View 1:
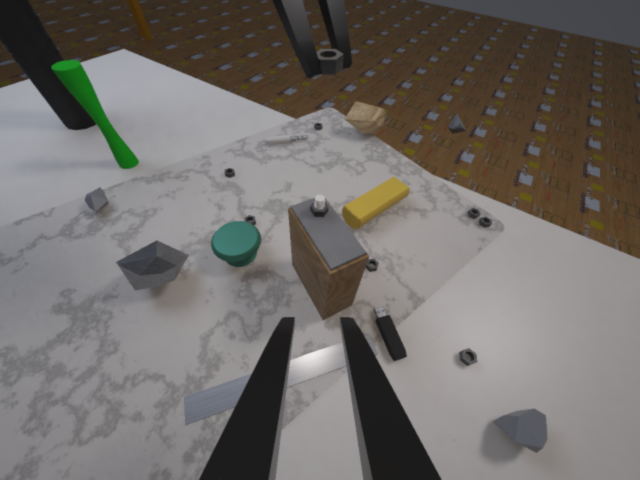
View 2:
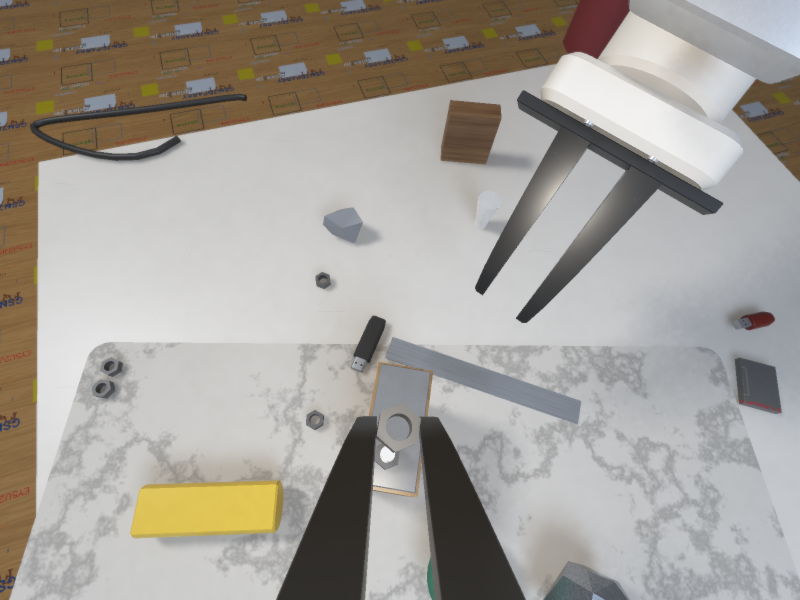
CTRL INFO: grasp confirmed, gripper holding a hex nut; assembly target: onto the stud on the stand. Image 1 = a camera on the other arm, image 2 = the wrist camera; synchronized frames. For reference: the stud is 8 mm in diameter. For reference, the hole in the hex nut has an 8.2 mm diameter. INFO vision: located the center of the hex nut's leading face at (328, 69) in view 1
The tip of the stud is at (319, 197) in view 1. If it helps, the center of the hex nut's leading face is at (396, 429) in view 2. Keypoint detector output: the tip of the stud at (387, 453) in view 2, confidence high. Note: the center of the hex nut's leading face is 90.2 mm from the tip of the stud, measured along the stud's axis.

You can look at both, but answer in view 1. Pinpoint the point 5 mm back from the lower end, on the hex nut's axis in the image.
(328, 58)
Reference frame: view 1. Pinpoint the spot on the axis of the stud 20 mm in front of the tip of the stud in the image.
(321, 177)
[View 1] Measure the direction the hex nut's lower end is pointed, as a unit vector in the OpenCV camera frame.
[0.02, 0.59, 0.81]
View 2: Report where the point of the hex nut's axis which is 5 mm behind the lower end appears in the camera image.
(398, 427)
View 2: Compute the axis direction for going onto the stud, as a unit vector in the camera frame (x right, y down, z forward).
[-0.06, 0.43, 0.90]
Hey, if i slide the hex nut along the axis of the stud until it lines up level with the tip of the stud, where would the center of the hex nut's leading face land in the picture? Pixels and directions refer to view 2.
(387, 453)
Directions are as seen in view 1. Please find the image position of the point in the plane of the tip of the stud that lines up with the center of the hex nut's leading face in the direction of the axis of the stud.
(320, 197)
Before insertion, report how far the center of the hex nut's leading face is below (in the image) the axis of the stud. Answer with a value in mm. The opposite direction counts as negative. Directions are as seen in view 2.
0
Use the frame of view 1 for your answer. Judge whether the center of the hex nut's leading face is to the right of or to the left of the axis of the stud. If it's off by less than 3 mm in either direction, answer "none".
none
